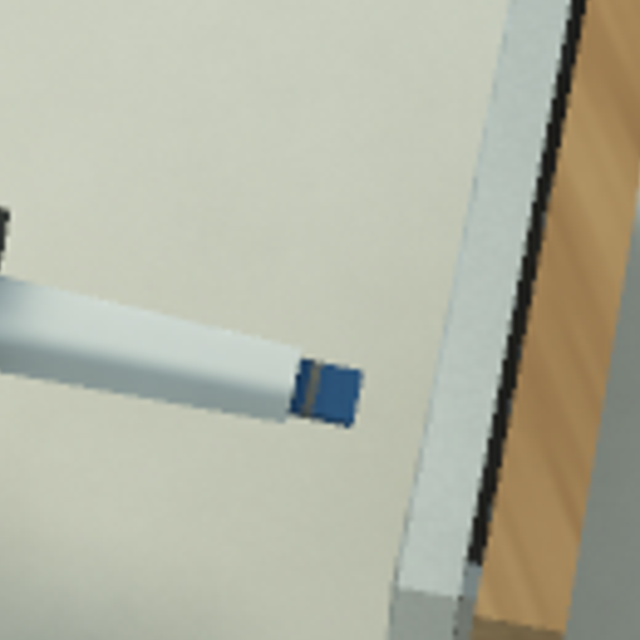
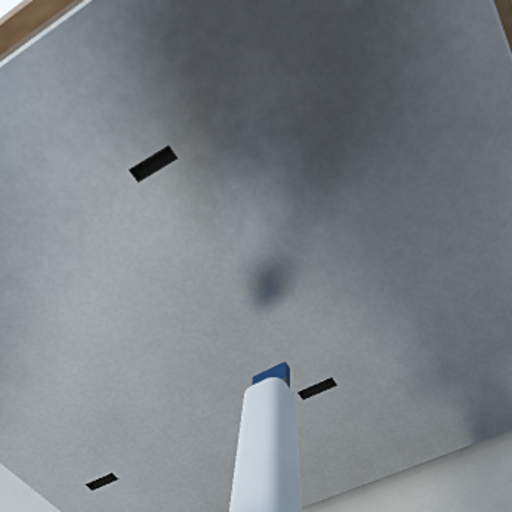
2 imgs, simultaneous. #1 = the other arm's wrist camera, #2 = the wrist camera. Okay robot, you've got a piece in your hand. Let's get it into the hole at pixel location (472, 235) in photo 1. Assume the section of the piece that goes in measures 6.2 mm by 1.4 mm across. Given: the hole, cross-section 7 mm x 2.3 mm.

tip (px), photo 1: [358, 399]
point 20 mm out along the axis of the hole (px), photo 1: [258, 198]
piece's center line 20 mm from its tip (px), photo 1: [167, 359]
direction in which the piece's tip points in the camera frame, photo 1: [0.98, 0.21, 0.01]
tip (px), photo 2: [271, 371]
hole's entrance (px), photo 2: [153, 164]
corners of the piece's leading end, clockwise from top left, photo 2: [252, 376], [285, 360], [290, 366], [257, 382]
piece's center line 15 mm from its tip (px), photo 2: [268, 433]
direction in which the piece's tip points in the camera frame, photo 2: [0.03, -0.65, 0.76]
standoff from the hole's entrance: 10 mm
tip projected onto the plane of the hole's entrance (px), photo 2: [270, 334]
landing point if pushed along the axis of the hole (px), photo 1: [449, 416]
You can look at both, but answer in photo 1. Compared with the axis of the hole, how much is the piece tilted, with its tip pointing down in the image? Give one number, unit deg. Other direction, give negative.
+2
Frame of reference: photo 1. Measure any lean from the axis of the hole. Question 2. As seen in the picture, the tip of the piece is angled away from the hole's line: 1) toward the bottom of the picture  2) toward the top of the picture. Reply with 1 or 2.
1
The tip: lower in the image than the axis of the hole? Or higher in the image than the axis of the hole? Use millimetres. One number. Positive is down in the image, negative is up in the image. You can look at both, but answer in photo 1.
+18
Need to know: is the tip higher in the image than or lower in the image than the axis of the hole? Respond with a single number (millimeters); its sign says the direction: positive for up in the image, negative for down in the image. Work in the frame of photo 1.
-18
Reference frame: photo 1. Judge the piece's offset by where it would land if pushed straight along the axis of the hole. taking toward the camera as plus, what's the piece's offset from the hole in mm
-30 mm
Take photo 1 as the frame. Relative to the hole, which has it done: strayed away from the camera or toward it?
away
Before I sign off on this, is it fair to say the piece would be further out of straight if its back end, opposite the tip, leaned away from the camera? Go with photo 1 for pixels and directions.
No
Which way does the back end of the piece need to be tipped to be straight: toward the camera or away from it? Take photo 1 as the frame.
The back end needs to be tipped away from the camera.
